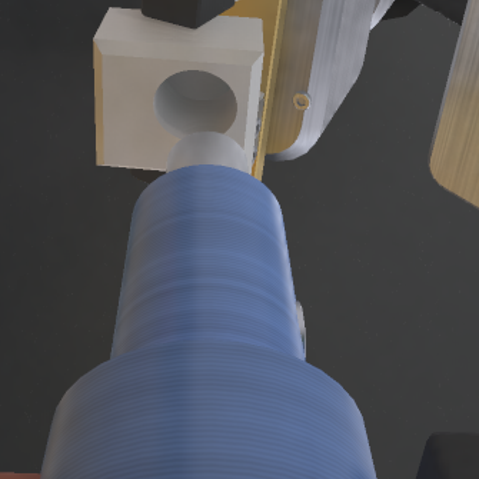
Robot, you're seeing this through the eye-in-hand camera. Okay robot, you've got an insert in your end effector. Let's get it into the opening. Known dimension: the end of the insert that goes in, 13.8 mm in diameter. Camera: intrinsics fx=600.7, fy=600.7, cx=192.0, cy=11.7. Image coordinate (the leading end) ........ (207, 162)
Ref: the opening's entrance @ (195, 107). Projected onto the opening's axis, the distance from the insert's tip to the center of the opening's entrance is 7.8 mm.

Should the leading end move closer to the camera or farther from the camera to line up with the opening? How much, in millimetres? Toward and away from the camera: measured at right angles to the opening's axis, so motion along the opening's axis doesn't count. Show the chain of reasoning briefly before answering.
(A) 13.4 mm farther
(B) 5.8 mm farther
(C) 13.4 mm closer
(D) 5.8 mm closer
Leading end at (207, 162), opening at (195, 107)
Gap along the axis ≈ 7.8 mm
Pushed straight in, it lands at (209, 135)
Its miss has a component of 26.9 px farther from the camera
Scale that way ≈ 4.61 px/mm
Offset = 26.9 / 4.61 = 5.8 mm
So: D

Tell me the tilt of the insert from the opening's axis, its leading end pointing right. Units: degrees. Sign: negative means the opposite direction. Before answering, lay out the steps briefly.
Leading end at (207, 162)
30 mm back along its center line: (207, 315)
If it were straight, that would be at (193, 311)
The difference has a component of 14.6 px right
At about 7.91 px/mm, that's 14.6 / 7.91 = 1.8 mm
Its tail end leans asin(1.8 / 30) = 3° that way, so its leading end points left
So: -3

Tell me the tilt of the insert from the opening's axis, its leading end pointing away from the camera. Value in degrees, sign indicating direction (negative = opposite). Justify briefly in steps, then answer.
If it were straight, the insert would be seen about 38° from end-on
It's seen about 39° from end-on
Its tail end leans 39 - 38 = 1° farther from the camera, so its leading end points closer to the camera
So: -1
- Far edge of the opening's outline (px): (191, 141)
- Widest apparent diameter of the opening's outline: 84 px
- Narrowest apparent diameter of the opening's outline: 71 px
